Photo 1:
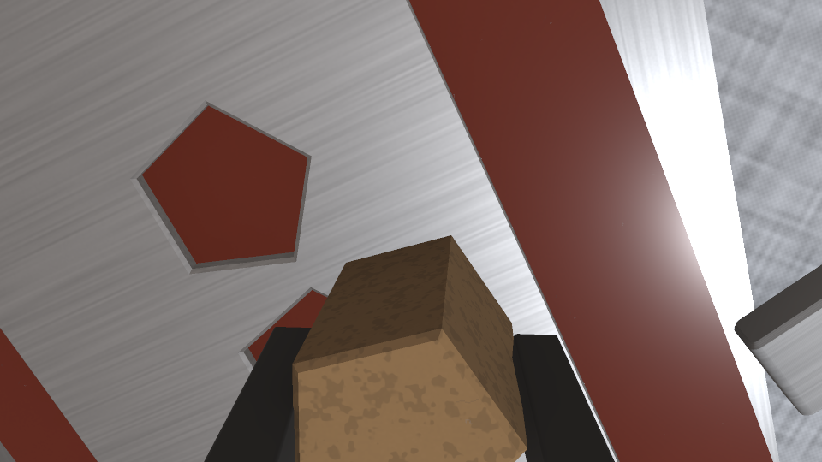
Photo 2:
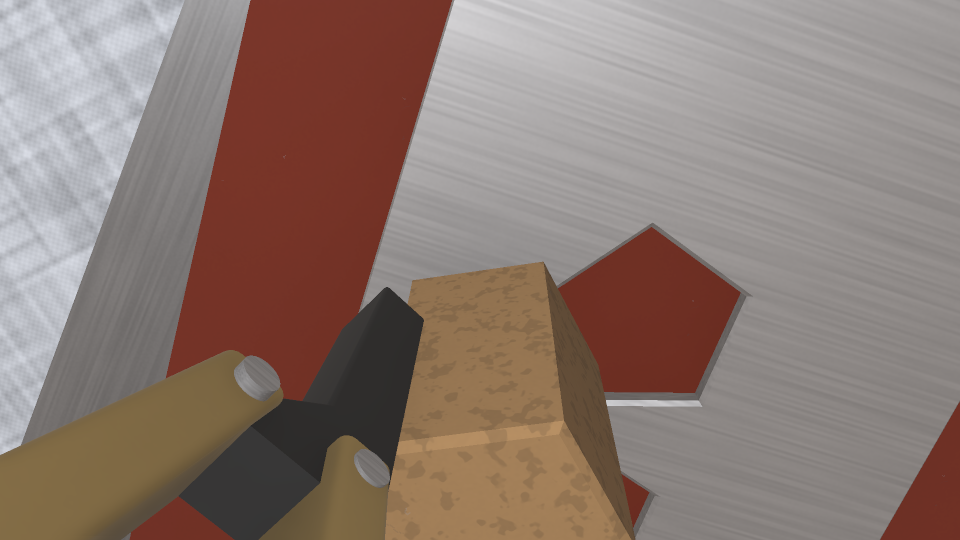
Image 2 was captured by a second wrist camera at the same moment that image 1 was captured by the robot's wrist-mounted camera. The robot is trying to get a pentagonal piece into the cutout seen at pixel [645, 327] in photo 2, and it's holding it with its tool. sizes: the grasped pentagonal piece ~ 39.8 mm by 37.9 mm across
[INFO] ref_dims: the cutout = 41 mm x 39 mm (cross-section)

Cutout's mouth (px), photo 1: (326, 368)
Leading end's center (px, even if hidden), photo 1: (419, 315)
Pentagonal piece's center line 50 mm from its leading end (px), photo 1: (398, 432)
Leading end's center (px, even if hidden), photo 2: (491, 346)
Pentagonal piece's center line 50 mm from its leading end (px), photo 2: (491, 521)
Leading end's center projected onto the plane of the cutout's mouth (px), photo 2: (492, 321)
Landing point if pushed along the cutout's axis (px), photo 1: (420, 293)
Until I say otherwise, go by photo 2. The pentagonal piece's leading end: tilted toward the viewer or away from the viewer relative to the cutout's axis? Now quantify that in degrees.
Toward, 5 degrees
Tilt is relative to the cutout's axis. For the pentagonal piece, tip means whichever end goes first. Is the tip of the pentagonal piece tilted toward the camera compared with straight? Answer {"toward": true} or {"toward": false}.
{"toward": true}
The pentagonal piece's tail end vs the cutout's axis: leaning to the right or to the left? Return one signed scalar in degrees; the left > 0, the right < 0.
1
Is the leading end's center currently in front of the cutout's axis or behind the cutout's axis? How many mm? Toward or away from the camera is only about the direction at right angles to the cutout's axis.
In front, 7.8 mm
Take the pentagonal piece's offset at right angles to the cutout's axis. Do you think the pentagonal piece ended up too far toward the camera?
Yes
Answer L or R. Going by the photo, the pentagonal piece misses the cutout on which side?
L
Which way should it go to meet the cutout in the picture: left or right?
Right
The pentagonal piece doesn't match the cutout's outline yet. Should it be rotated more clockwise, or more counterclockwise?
It should be rotated more counterclockwise.
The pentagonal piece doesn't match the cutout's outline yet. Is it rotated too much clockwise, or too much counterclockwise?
It's rotated too much clockwise.
